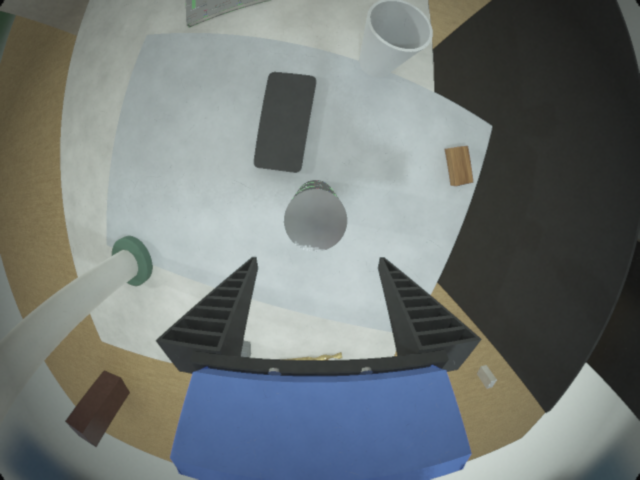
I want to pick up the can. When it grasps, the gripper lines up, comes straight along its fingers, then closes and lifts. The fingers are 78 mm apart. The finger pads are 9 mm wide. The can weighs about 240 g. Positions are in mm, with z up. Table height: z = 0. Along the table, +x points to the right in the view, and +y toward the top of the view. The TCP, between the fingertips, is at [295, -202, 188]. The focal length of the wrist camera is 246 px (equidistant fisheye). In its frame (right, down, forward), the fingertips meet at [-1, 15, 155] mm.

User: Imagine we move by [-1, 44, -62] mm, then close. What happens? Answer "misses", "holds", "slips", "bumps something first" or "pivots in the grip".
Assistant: slips

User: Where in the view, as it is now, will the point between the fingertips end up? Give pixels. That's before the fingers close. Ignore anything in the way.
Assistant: [316, 184]

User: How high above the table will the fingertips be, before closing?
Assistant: 126 mm

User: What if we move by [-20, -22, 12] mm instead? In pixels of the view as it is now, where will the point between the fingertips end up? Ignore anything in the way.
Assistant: [286, 303]

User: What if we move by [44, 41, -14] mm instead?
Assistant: [384, 196]

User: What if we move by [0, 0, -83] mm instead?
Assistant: [317, 229]

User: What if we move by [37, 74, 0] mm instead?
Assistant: [380, 143]
